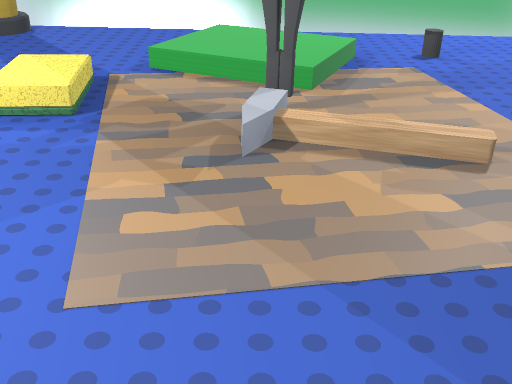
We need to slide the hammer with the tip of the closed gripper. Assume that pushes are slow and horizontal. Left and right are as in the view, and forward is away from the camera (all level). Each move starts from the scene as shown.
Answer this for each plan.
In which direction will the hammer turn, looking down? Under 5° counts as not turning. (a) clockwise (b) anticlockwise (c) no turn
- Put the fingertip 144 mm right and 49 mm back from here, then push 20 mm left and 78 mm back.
a
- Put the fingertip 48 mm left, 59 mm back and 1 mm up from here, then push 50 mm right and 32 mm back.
b
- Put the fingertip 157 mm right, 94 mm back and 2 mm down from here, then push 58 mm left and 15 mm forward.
c
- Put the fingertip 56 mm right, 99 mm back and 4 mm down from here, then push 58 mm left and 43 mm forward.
b
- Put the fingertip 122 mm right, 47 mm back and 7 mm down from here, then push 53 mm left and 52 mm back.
a
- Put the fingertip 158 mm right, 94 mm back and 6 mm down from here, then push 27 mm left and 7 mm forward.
c
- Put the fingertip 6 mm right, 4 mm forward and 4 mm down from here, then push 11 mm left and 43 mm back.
c
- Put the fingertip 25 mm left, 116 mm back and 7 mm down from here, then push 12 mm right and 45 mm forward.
a
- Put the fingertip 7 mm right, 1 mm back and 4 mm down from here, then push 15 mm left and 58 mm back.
c
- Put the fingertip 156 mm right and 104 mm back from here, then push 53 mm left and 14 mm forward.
c
